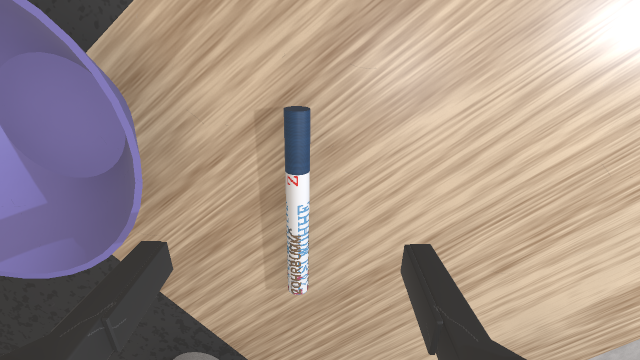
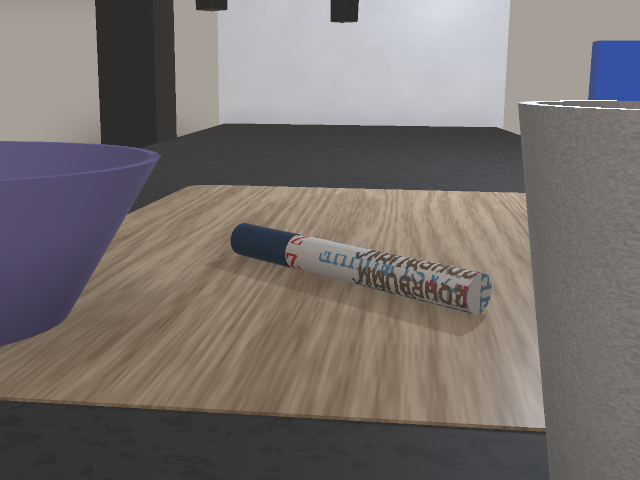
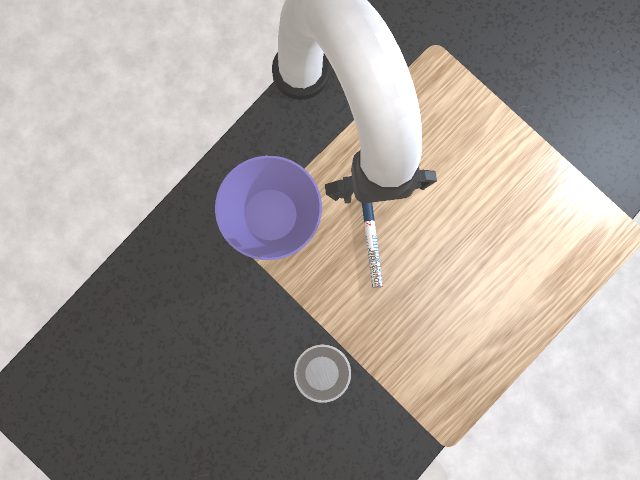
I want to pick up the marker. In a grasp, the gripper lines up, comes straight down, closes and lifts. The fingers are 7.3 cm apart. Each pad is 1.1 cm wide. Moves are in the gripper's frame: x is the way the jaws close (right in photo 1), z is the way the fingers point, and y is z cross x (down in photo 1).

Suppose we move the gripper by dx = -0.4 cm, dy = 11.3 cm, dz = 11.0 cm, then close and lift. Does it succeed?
Yes
